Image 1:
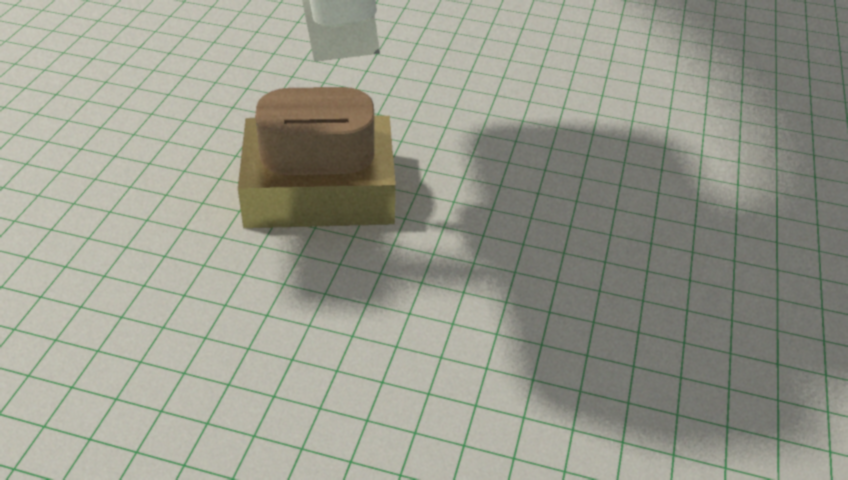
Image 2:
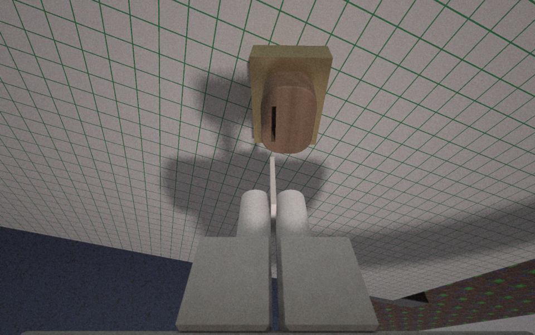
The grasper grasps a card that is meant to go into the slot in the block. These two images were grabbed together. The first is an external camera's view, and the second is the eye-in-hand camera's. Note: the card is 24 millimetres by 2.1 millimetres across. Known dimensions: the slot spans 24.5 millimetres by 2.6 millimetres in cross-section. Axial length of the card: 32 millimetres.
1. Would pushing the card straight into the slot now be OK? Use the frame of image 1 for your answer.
No. Swing the card's rear end 7° to the right and 4° toward the viewer, pivoting on its leading end. Move the card 12 mm to the left. Then guide it straight in.
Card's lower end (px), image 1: [347, 56]
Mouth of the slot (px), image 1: [316, 121]
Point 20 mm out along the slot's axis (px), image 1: [313, 76]
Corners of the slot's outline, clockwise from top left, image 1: [284, 119], [348, 118], [348, 122], [283, 123]
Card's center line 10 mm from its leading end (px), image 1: [342, 31]
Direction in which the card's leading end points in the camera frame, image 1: [0.10, 0.76, 0.65]
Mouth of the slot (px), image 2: [273, 125]
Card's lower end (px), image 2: [271, 174]
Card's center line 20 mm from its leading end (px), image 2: [272, 202]
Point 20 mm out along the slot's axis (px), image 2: [271, 147]
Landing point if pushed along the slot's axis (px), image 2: [274, 142]
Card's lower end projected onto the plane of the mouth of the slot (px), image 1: [348, 119]
